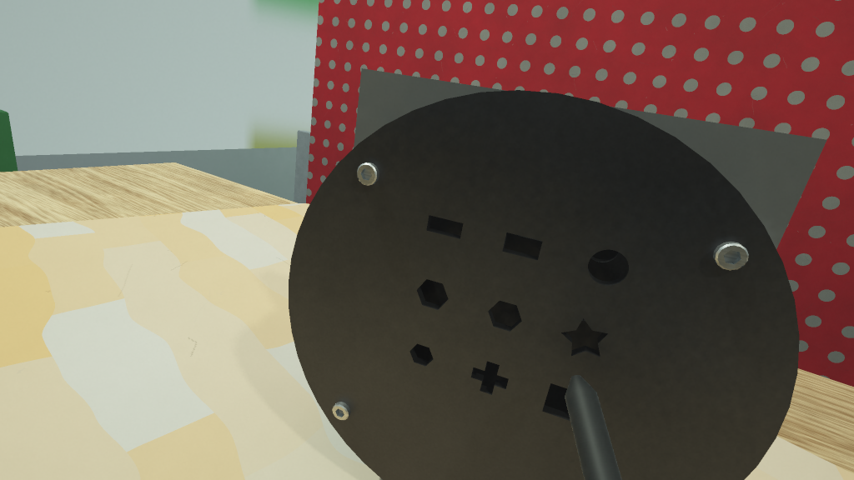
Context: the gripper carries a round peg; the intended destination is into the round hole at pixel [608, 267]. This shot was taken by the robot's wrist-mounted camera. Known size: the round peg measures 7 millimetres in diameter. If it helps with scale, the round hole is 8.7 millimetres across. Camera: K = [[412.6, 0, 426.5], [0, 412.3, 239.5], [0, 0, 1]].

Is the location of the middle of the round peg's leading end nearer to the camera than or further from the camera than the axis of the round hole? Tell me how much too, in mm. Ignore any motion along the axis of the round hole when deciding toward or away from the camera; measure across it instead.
Further, 23.3 mm

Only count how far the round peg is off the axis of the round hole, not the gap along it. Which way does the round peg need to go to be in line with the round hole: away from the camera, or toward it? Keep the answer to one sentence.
It needs to go toward the camera.

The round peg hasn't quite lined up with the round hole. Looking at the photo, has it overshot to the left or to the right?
It has overshot to the left.

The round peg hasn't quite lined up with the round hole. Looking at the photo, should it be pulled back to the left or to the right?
It should be pulled back to the right.

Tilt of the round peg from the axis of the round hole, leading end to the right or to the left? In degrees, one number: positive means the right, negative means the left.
-10

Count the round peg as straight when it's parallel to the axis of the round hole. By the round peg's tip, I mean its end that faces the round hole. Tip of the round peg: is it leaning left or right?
Left.

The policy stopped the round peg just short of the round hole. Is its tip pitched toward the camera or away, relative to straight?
Its tip is pitched toward the camera.
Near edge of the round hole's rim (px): [606, 249]
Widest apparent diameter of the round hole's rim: 41 px
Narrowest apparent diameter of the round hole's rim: 36 px
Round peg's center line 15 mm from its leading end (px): [594, 447]
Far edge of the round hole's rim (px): [609, 285]
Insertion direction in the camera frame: [0.32, -0.26, 0.91]
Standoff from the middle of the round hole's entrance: 8.0 mm
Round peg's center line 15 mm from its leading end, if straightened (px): [576, 419]
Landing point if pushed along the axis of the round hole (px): [575, 359]
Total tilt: 38 deg
